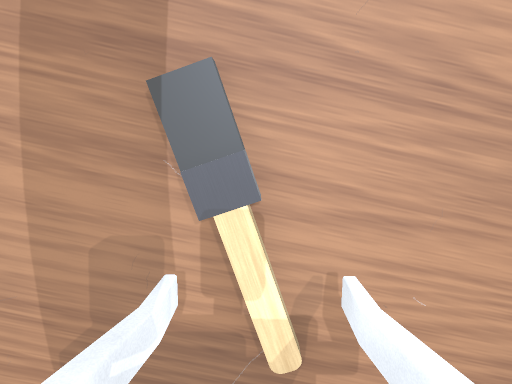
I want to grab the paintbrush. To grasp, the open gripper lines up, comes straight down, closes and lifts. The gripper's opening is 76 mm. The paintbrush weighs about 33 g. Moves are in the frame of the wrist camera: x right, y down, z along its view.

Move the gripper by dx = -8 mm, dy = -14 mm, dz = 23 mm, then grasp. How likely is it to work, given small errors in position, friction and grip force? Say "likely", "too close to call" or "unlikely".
likely

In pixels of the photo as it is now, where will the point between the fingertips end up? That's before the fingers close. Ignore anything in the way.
[244, 252]

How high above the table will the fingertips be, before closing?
5 mm

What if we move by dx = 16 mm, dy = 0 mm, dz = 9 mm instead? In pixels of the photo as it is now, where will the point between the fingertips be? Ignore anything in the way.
[291, 285]

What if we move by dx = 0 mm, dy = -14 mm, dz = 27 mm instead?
[259, 250]
